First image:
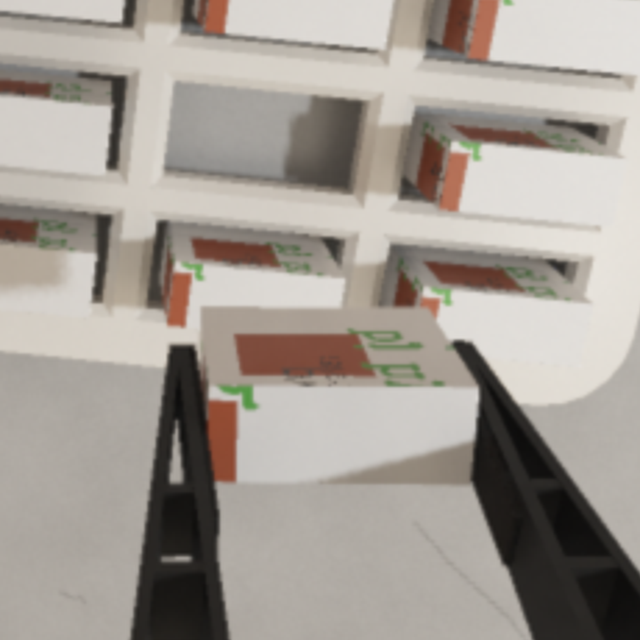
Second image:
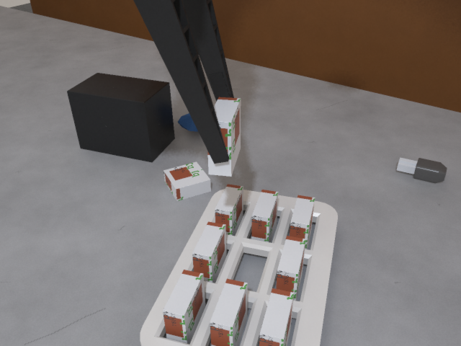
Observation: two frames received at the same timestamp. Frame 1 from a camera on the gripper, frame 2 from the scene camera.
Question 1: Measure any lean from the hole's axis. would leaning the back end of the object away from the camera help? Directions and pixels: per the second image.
no
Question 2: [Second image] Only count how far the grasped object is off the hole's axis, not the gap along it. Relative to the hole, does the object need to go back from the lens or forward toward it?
Forward toward the lens, 4.2 mm.
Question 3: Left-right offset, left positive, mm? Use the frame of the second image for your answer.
14.1 mm
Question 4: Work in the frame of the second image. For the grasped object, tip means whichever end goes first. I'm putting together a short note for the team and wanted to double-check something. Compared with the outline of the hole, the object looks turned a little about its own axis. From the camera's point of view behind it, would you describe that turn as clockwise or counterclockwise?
Counterclockwise
